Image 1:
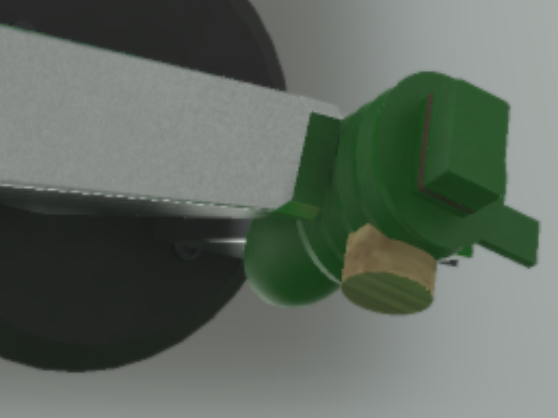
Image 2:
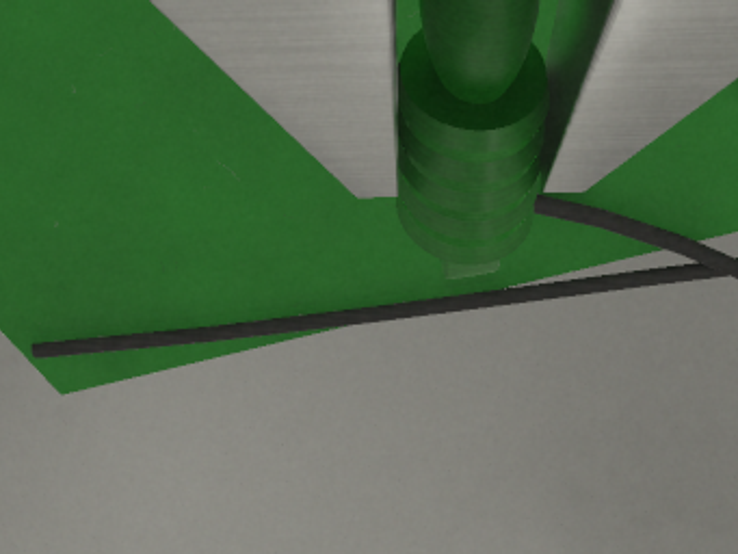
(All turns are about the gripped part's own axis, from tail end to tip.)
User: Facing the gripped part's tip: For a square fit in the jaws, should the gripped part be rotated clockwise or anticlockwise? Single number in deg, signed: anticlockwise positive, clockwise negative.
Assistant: 11

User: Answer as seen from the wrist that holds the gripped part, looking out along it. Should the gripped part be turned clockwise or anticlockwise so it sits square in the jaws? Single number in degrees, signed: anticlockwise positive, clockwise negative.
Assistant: -11

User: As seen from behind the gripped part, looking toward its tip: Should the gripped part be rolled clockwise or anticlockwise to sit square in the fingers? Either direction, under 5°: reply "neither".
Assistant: clockwise

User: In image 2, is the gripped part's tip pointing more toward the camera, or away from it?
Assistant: away

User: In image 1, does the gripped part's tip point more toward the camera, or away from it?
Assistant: toward
